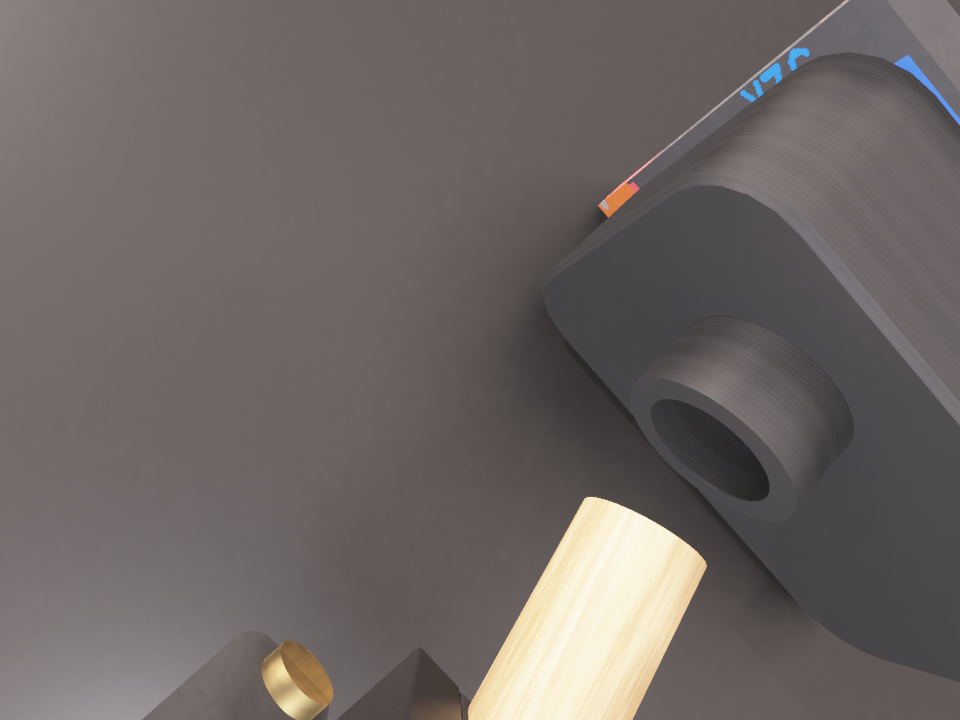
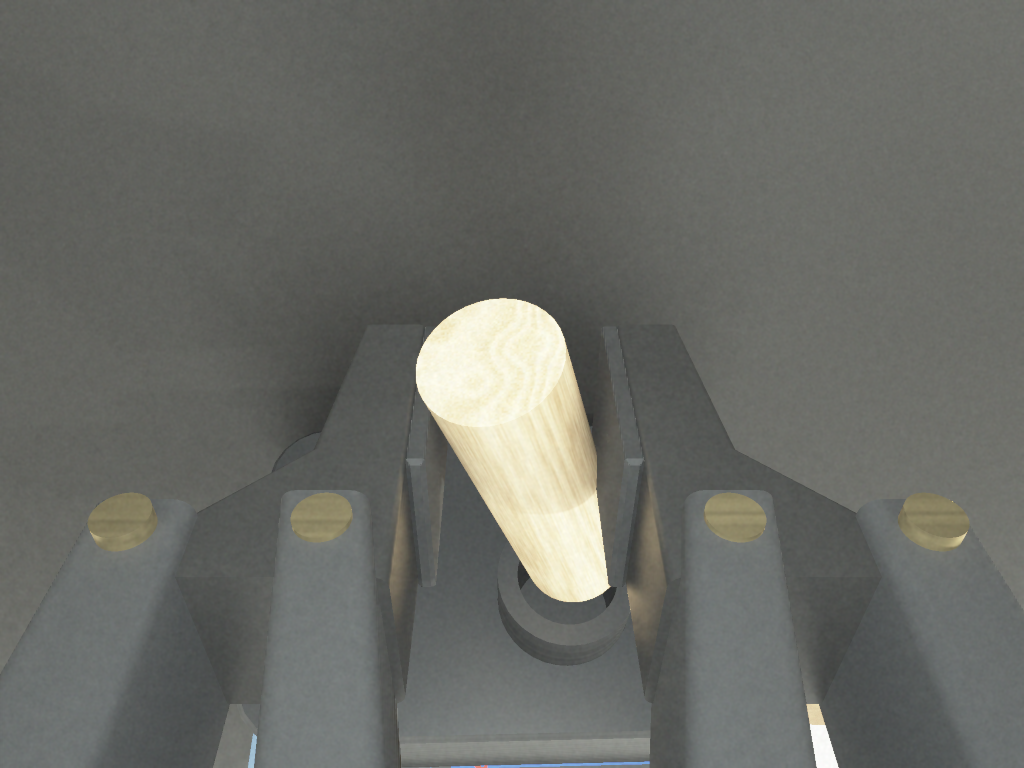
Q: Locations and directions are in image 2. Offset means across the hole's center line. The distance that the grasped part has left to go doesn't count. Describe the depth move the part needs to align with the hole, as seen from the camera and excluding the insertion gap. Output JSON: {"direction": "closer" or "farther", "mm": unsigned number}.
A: {"direction": "farther", "mm": 1.7}
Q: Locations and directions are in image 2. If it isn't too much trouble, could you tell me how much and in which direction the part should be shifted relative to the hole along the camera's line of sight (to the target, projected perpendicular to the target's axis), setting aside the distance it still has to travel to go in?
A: 1.7 mm away from the camera
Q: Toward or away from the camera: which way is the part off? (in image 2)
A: Toward the camera
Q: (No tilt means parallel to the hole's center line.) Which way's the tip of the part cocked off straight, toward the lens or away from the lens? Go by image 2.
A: Away
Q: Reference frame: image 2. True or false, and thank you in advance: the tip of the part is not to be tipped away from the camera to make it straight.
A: True
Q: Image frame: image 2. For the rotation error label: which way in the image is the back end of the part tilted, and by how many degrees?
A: Left, 12.6°
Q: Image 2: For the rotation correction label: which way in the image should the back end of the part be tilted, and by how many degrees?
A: Right, 12.6°
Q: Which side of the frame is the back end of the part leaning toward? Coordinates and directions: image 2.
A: Left
